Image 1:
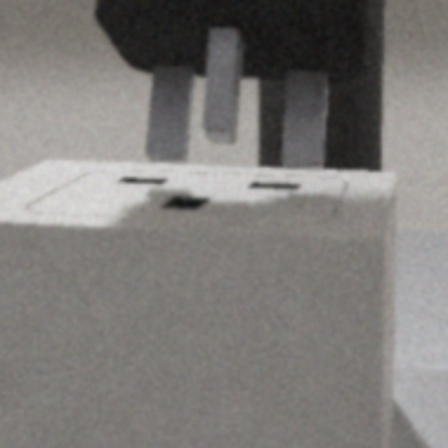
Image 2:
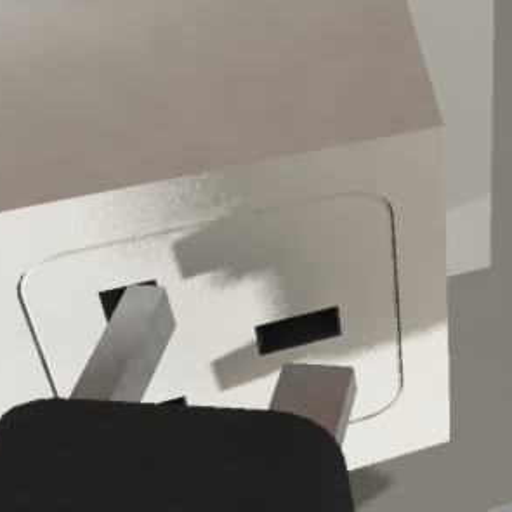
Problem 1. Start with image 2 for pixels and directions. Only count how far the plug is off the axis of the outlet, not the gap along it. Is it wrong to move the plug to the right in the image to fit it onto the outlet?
Yes
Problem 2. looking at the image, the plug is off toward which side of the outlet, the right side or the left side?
the right side
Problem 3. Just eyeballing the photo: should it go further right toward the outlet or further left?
It should go further left.
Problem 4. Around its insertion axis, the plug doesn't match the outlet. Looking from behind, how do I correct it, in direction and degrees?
Clockwise by 2.0°
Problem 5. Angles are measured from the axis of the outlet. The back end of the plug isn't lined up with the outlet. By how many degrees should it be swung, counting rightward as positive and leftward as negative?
+21.7°
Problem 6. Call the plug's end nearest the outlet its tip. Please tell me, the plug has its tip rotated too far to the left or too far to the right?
Too far to the right.
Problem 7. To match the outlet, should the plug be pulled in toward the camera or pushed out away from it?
Pushed out
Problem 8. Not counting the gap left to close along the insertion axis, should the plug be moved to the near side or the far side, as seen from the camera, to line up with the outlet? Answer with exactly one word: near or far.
far
